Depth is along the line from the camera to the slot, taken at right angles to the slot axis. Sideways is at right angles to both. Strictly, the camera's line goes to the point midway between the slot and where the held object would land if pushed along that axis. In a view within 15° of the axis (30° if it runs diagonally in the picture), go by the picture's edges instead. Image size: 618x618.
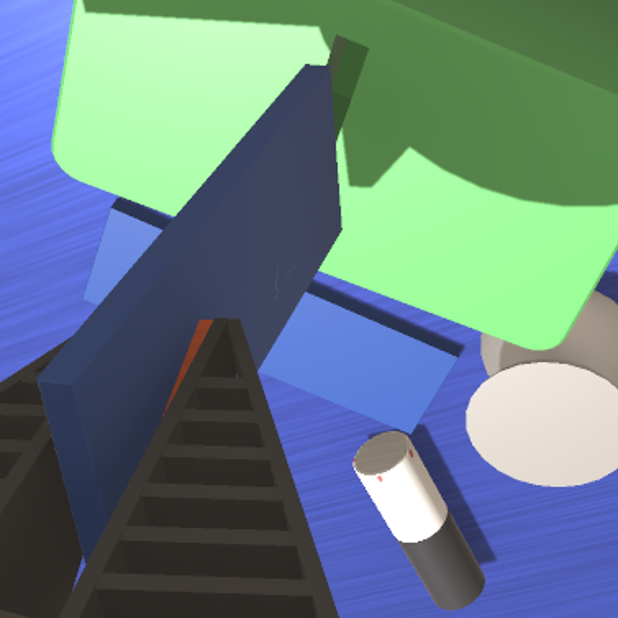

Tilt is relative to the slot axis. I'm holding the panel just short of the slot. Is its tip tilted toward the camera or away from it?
Away from the camera.
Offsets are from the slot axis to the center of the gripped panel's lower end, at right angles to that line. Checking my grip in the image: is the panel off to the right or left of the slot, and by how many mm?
Right, 1.7 mm
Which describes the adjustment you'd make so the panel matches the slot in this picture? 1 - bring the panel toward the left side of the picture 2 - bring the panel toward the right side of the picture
1
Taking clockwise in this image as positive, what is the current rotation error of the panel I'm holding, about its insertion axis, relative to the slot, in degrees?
-21.6°
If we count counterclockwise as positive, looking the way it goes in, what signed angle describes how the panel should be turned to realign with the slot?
-21.6°
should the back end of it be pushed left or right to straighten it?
right
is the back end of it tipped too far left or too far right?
left
